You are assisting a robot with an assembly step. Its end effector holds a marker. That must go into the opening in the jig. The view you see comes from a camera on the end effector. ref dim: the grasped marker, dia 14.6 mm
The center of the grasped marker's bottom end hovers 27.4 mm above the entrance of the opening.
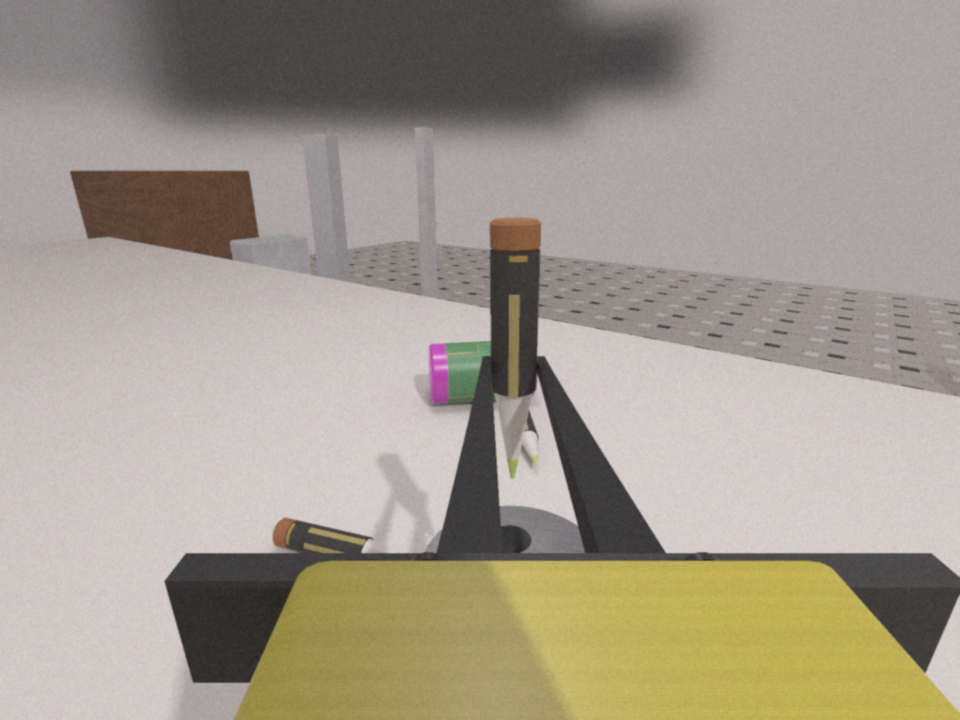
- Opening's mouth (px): (510, 539)
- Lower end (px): (512, 477)
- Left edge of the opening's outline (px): (489, 538)
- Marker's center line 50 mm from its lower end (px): (514, 338)
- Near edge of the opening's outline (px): (509, 554)
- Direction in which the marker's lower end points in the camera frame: [0.01, 0.94, 0.35]
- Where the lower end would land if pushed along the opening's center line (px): (510, 542)

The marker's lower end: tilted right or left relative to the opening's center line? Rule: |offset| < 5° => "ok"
ok

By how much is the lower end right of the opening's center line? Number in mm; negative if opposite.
0.3

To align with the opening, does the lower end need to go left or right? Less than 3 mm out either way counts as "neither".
neither
